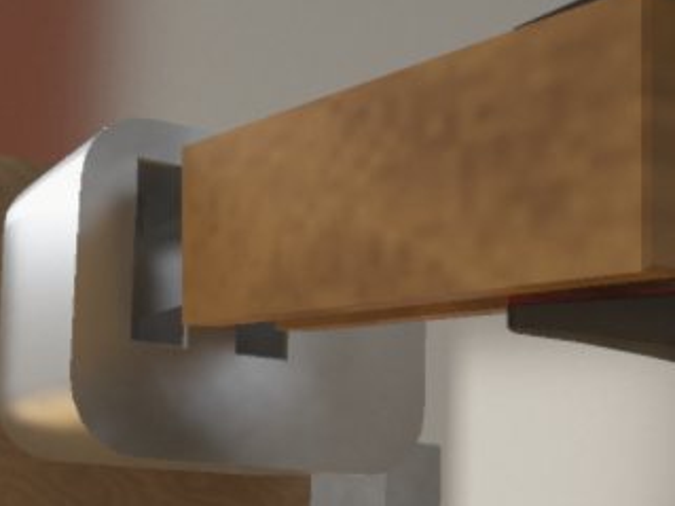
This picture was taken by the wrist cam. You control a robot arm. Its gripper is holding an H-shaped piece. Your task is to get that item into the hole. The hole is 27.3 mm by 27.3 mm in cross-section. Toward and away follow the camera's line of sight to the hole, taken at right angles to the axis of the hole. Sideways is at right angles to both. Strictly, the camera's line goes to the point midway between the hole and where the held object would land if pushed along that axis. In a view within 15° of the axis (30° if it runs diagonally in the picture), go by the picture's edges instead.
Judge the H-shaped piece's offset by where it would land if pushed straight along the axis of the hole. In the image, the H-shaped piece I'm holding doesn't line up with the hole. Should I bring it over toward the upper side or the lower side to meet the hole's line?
lower

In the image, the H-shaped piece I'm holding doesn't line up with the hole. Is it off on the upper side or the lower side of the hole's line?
upper

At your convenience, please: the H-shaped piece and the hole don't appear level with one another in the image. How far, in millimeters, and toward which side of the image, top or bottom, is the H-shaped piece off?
Toward the top, 0.9 mm

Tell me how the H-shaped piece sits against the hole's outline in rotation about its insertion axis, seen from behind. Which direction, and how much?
Counterclockwise, 5 degrees

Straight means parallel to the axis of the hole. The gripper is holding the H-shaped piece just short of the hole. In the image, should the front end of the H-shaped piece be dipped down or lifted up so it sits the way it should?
down

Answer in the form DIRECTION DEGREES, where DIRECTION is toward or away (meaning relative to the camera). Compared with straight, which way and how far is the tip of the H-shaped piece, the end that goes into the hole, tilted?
toward 8

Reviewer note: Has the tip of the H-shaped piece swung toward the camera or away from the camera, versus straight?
The tip has swung 8° toward the camera.
